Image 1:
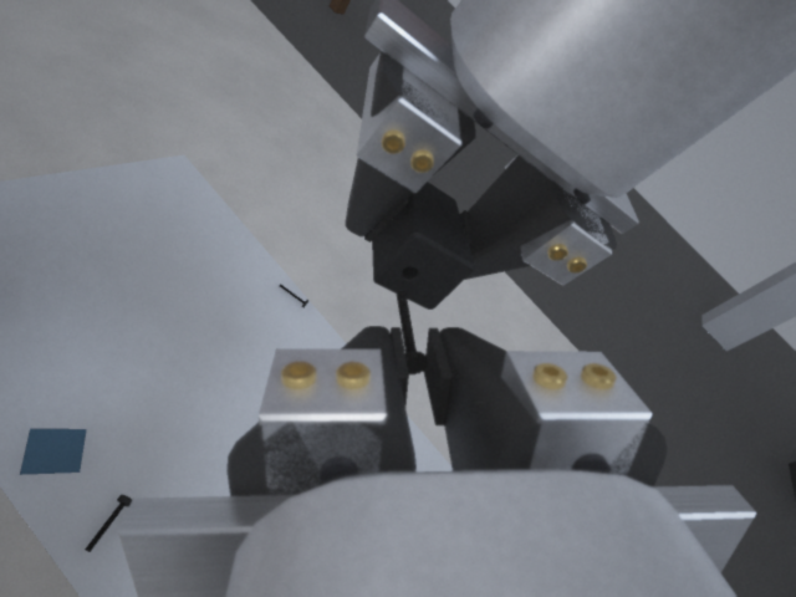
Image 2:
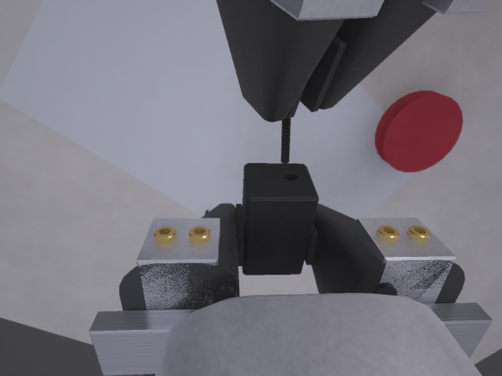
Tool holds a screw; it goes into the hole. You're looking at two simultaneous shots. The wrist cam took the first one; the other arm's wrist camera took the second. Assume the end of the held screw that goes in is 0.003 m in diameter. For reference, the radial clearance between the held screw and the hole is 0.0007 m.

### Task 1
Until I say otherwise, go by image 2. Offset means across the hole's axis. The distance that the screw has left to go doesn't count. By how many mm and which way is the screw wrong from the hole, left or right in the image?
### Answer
2.5 mm left
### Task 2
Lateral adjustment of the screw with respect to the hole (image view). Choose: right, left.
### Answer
Right
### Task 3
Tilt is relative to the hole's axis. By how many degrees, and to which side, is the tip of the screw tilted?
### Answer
5° to the right
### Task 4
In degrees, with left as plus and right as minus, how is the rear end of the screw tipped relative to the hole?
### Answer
+5°
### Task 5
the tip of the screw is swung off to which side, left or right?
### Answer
right
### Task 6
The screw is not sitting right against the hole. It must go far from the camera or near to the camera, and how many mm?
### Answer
Near to the camera, by 5.5 mm.
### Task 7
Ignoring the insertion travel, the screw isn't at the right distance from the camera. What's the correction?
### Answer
Bring it closer to the camera.
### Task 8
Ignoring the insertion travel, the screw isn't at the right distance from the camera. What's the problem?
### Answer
It's too far from the camera.
